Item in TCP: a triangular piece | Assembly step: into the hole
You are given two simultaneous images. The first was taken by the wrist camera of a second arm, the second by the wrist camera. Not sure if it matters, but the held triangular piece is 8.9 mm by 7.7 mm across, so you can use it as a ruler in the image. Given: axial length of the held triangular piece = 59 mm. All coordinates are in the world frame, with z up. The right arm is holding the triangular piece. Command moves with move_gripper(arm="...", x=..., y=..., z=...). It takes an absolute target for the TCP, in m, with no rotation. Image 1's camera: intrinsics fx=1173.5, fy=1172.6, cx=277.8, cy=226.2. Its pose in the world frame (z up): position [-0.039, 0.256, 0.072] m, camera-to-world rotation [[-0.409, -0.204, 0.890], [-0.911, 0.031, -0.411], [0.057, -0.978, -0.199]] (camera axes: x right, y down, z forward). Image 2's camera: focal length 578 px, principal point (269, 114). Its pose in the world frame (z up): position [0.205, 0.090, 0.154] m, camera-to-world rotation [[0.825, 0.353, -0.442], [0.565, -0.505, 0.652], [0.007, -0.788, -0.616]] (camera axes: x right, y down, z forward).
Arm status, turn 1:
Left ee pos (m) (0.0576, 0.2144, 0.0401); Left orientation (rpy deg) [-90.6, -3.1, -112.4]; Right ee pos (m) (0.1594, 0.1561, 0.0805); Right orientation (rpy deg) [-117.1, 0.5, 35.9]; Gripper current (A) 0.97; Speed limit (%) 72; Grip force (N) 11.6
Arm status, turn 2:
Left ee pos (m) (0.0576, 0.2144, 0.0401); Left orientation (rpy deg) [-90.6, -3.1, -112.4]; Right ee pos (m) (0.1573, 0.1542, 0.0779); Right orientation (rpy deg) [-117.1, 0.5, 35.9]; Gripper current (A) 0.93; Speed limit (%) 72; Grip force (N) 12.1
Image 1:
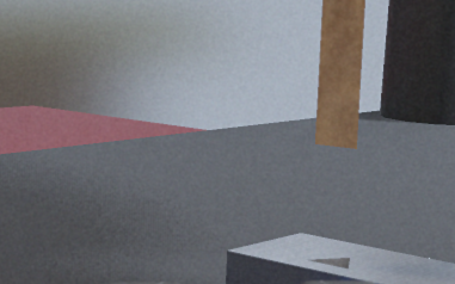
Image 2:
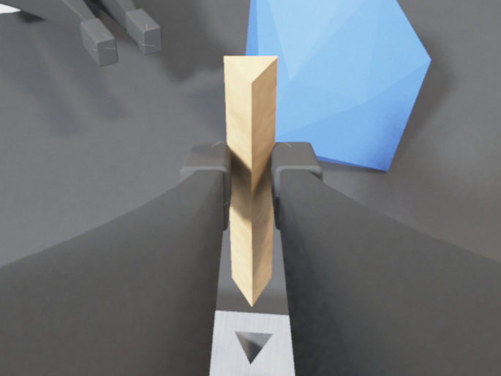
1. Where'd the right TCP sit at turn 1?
(0.1594, 0.1561, 0.0805)

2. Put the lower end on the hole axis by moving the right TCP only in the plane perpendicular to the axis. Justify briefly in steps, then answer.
Now at (0.1573, 0.1542, 0.0779)
Move by (0.0000, -0.0001, 0.0000)
x: 0.1573 + 0.0000 = 0.1573
y: 0.1542 - 0.0001 = 0.1541
z: 0.0779 + 0.0000 = 0.0779
Final answer: move_gripper(arm="right", x=0.1573, y=0.1541, z=0.0779)

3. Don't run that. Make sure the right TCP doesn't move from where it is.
move_gripper(arm="right", x=0.1573, y=0.1542, z=0.0779)
